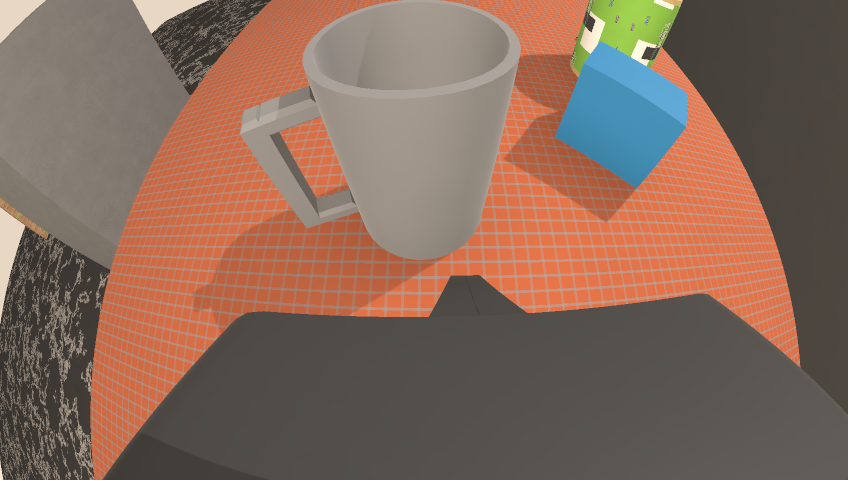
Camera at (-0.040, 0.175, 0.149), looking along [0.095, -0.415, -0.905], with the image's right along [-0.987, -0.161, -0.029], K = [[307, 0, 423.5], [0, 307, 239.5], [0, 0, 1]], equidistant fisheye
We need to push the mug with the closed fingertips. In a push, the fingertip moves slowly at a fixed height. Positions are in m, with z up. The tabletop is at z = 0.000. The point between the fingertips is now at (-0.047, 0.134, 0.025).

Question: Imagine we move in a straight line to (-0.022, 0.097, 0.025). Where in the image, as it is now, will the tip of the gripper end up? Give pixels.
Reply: (420, 199)

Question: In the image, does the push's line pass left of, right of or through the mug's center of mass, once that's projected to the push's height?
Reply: Through it

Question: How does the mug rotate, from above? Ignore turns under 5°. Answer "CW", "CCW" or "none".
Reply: none

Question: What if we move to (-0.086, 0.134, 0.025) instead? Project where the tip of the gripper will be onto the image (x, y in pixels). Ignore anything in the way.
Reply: (553, 291)

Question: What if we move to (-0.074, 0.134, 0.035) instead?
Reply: (534, 281)
